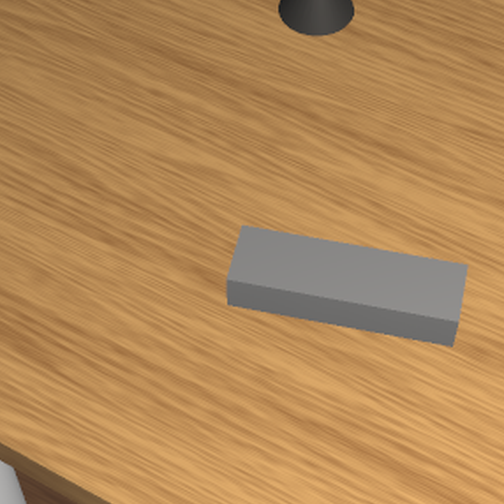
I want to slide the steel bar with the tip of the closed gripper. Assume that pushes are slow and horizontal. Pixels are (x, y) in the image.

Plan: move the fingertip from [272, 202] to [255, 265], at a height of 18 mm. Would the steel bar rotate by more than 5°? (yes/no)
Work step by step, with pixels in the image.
In the image, it goes mostly down.
The center of mass is at [346, 285]. Projected to the push's height, it's at [346, 279].
The push's line passes left of the center of mass.
Pushing down, left of the center of mass, turns it counterclockwise.
Answer: yes
